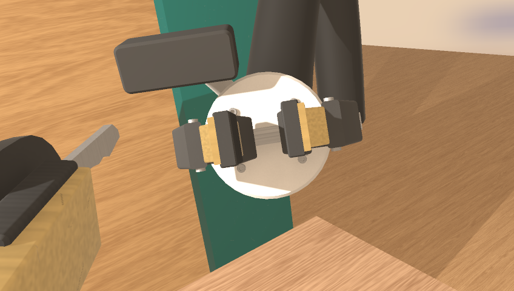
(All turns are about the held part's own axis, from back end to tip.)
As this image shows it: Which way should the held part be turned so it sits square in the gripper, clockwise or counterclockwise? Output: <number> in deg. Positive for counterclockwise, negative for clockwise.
-8.5
